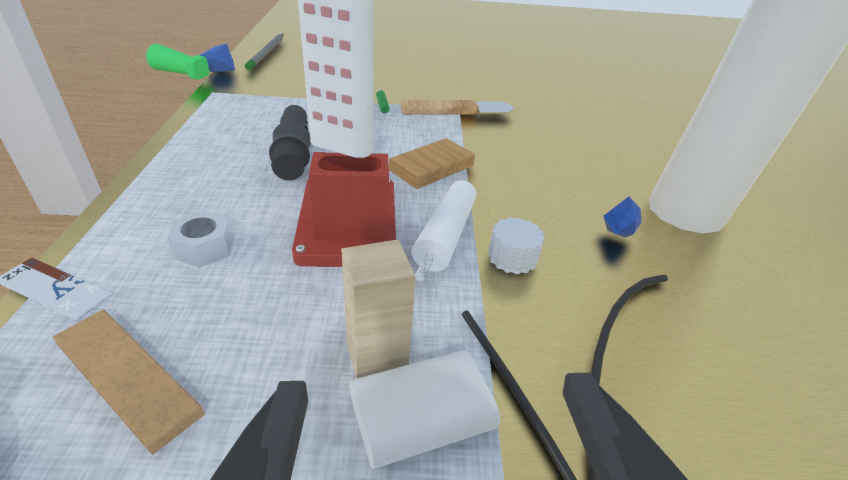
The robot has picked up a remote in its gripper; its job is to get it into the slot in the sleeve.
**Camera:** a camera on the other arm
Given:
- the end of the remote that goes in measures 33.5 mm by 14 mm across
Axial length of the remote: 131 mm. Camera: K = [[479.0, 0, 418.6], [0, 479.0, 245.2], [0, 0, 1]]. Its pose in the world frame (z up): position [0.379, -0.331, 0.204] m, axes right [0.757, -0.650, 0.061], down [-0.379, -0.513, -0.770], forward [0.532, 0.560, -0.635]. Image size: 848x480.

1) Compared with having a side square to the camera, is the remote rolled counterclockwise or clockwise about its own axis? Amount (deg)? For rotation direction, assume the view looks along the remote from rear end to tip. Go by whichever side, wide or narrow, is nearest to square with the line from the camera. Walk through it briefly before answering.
Across its tip, its midline runs from (314, 137) to (370, 153)
Square to the camera, that would run from (308, 146) to (374, 145)
So it's rolled about 32° clockwise
Final answer: 32 degrees clockwise

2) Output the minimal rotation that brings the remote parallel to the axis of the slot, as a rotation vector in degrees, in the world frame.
[0, 0, 0]

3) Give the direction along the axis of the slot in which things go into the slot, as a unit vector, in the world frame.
[0.00, 0.00, -1.00]

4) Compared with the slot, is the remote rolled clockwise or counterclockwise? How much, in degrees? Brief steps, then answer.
Across its tip, its midline runs from (314, 137) to (370, 153)
Matched to the slot, that would run from (308, 144) to (374, 146)
So it's rolled about 27° clockwise
Final answer: 27 degrees clockwise

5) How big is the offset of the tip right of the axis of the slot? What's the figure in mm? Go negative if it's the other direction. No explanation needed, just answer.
-4.0

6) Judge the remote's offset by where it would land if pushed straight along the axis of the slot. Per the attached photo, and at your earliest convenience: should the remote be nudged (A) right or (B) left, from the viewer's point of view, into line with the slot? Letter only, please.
A

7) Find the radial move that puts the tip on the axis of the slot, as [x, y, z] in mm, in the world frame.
[19.2, 22.3, 0.0]

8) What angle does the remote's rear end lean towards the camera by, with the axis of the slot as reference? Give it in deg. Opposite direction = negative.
0

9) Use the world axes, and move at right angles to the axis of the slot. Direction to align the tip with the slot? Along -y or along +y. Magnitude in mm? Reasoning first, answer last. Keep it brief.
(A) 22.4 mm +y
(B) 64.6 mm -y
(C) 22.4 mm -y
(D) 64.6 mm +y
Move right ≈ 4.0 mm, along [0.84, -0.54, 0.00]
Move farther from the camera ≈ 29.2 mm, along [0.54, 0.84, 0.00]
y: 4.0 × -0.54 + 29.2 × 0.84 = 22.4 mm
Final answer: A

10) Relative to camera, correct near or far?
Far

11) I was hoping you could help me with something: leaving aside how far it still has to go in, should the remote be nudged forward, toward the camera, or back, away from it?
back

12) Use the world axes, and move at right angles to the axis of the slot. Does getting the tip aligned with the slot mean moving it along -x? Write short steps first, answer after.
Move right ≈ 4.0 mm, along [0.84, -0.54, 0.00]
Move farther from the camera ≈ 29.2 mm, along [0.54, 0.84, 0.00]
x: 4.0 × 0.84 + 29.2 × 0.54 = 19.1 mm
Final answer: no

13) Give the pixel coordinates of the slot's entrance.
(349, 163)

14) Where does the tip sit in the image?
(341, 145)

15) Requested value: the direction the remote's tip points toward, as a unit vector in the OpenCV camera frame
[-0.06, 0.77, 0.63]

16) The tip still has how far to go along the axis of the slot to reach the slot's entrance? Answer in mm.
27.2 mm

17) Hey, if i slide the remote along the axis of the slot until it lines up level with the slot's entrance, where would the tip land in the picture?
(343, 190)

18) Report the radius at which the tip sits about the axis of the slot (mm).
29.4
